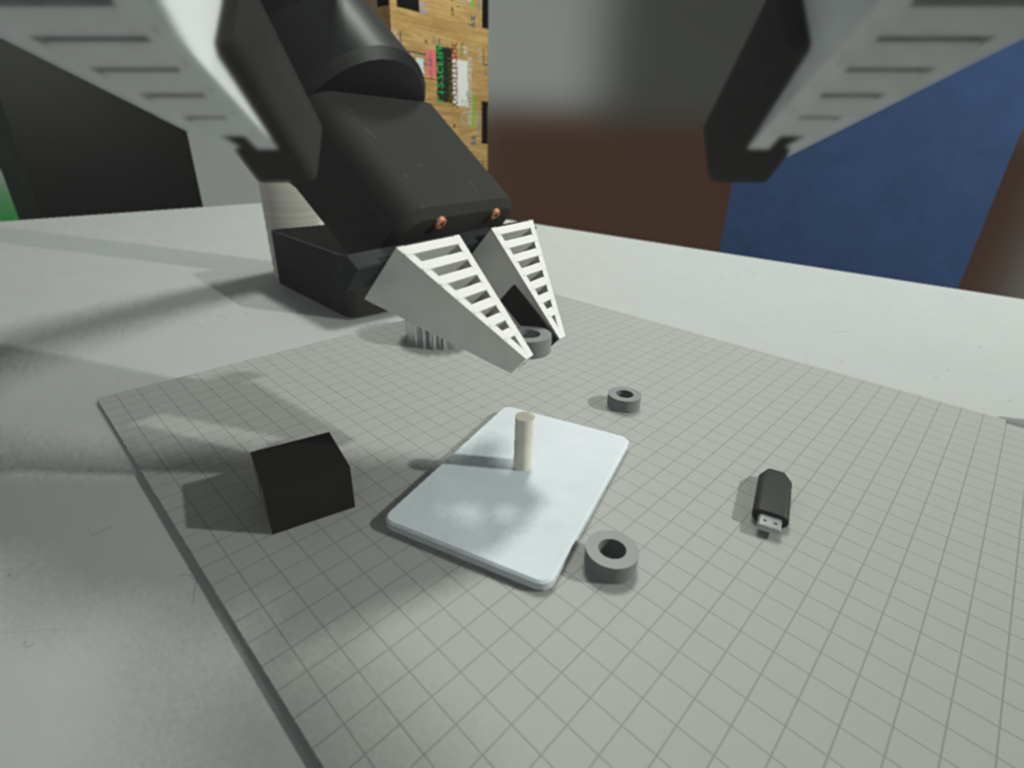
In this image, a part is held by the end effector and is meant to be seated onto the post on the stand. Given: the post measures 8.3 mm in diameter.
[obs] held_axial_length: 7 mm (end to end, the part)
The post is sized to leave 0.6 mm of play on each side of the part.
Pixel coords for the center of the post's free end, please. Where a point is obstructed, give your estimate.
[525, 416]

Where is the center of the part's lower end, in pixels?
[527, 350]

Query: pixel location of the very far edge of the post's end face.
[525, 411]

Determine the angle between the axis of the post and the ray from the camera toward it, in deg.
60.6

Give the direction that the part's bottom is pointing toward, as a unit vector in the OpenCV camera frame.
[-0.01, 0.91, 0.42]

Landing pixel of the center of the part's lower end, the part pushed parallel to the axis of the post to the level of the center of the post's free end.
[524, 415]
